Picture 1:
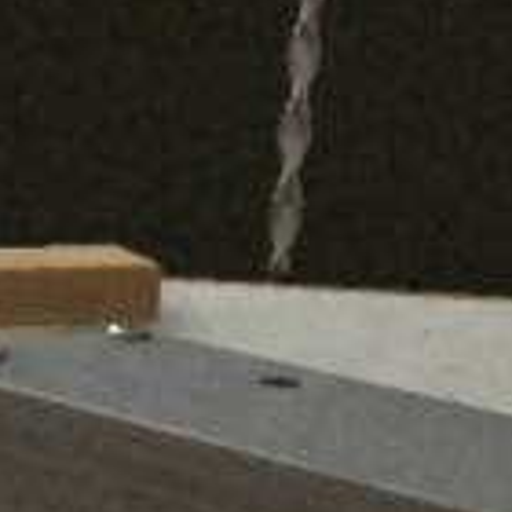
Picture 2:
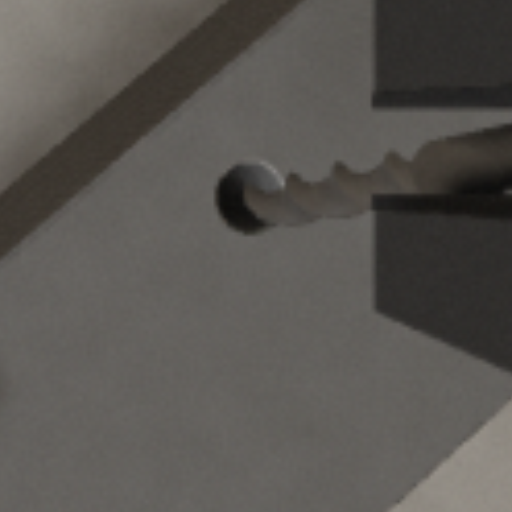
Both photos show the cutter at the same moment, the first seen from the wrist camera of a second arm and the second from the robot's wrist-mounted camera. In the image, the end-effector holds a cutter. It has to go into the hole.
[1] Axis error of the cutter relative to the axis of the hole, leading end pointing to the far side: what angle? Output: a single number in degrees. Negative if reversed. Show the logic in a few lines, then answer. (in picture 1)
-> If it were straight, the cutter would be seen about 81° from end-on
It's seen about 83° from end-on
Its back end leans 83 - 81 = 2° to the far side, so its leading end points to the near side
Final answer: -2
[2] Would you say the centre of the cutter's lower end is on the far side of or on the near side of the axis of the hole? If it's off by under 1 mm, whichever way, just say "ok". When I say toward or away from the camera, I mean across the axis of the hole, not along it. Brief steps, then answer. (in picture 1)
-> Picture 1: leading end at (279, 271), hole at (282, 381)
Picture 2: leading end at (261, 205), hole at (250, 196)
Let g be the gap along the axis, d the offset away from picture 1's camera, and s the offset to the right in picture 1
s ≈ -1.1 mm
In picture 1 it looks 11.3 mm out along the axis: 0.98 g + 0.21 d = 11.3
In picture 2 it looks 0.7 mm out along the axis: 0.35 g - 0.93 d + 0.15 s = 0.7
Solving: g = 10.9 mm, d = 3.2 mm
Final answer: Far side
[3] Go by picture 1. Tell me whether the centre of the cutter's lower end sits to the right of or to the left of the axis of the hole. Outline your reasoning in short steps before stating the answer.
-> Leading end at (279, 271), hole at (282, 381)
Gap along the axis ≈ 10.9 mm
Pushed straight in, it lands at (272, 374)
Its miss has a component of 10.8 px left
Scale that way ≈ 9.76 px/mm
Offset = 10.8 / 9.76 = 1.1 mm
Final answer: Left
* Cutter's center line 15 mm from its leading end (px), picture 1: (295, 127)
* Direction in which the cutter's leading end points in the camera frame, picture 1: [-0.11, 0.99, -0.02]
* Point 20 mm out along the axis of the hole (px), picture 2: (366, 193)
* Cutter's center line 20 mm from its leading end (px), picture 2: (372, 184)
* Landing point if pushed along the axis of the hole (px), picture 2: (205, 206)
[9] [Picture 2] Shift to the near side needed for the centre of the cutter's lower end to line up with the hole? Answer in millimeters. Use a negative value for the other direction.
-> -3.3
